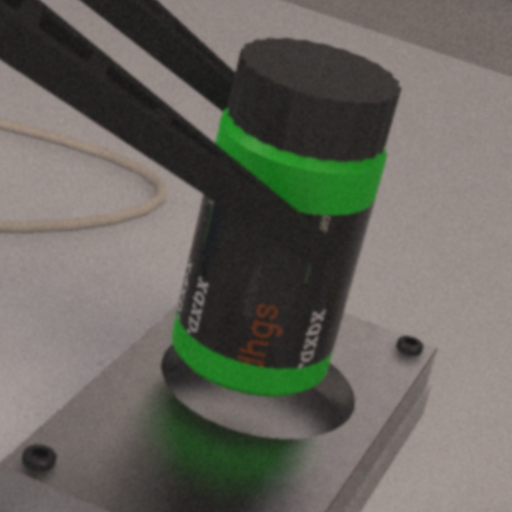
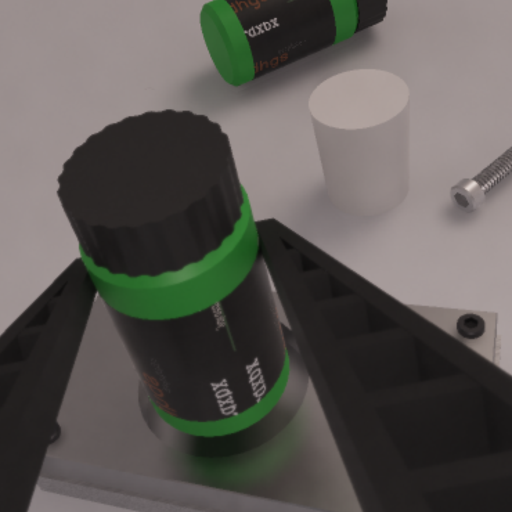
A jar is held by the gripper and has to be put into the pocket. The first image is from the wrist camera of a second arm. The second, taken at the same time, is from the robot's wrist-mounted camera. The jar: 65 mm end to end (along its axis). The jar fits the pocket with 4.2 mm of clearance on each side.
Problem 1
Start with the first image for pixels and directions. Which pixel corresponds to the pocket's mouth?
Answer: (258, 381)
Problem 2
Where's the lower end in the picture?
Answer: (248, 357)
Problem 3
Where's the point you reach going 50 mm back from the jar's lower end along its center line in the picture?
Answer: (303, 139)
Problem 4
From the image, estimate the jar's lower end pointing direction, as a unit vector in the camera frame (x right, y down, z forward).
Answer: [-0.22, 0.88, 0.42]
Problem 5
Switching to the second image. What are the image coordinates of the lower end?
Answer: (219, 376)
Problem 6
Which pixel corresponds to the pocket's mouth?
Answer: (221, 377)
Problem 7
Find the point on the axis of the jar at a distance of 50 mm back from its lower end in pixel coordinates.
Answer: (164, 223)
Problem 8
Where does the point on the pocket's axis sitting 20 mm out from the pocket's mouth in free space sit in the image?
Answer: (203, 326)
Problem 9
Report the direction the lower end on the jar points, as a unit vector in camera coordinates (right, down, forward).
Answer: [0.23, 0.71, 0.67]
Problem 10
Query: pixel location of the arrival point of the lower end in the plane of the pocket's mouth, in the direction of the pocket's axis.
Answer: (224, 389)
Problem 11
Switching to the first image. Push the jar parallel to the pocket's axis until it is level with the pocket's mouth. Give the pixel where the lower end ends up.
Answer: (242, 378)
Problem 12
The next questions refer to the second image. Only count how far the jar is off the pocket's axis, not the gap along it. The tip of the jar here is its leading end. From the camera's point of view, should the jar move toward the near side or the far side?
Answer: Toward the far side.
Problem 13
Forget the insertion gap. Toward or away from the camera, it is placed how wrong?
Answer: Too much toward the camera
